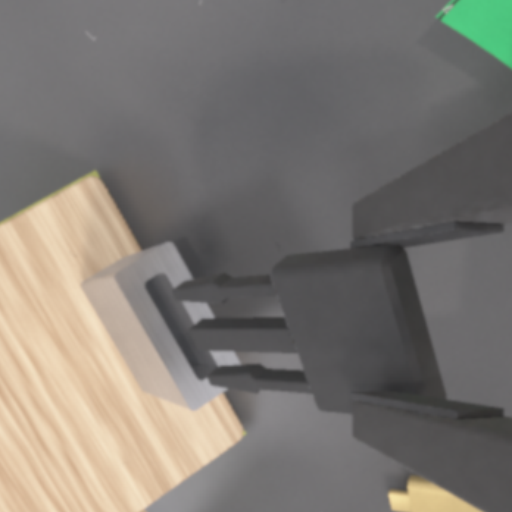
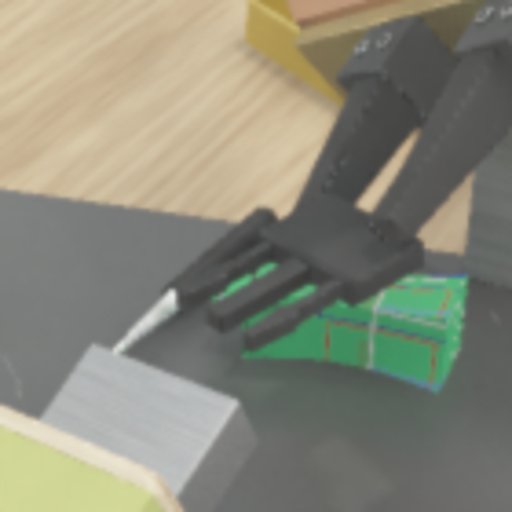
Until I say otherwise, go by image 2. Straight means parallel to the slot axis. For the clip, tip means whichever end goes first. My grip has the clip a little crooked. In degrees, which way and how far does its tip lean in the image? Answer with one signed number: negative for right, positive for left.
22.1°
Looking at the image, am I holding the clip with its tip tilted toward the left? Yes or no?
Yes
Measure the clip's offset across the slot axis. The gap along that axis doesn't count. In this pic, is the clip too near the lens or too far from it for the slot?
Too near
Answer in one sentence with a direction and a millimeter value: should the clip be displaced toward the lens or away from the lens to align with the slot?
It should be displaced 2 mm away from the lens.
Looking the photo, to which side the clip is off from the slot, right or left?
Left
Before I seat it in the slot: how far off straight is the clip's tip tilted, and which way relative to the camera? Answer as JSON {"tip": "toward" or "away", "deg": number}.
{"tip": "toward", "deg": 12.7}
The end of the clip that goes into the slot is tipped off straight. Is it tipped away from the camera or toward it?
toward
